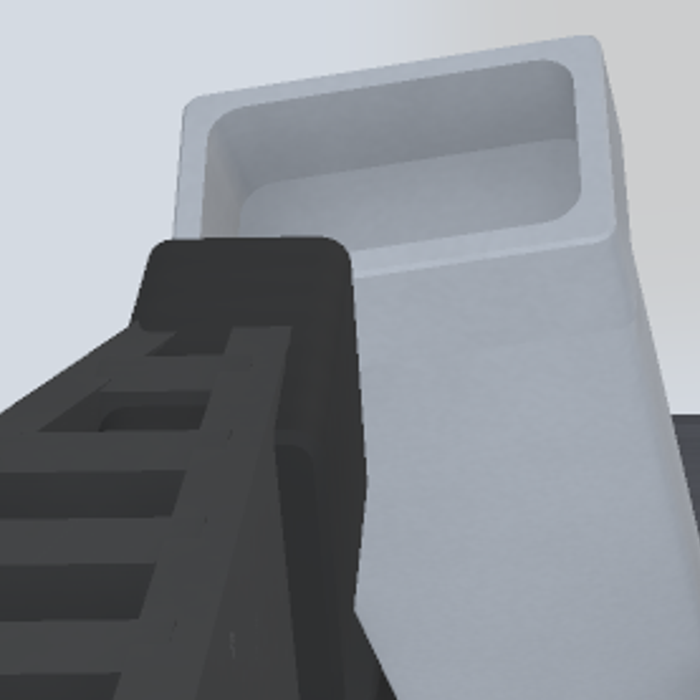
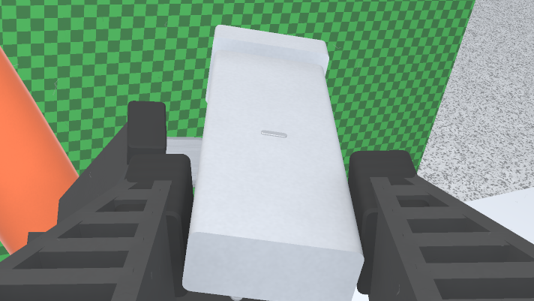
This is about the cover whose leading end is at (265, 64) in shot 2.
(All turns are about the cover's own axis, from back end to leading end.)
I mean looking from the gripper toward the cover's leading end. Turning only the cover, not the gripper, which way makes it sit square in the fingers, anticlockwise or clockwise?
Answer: Anticlockwise
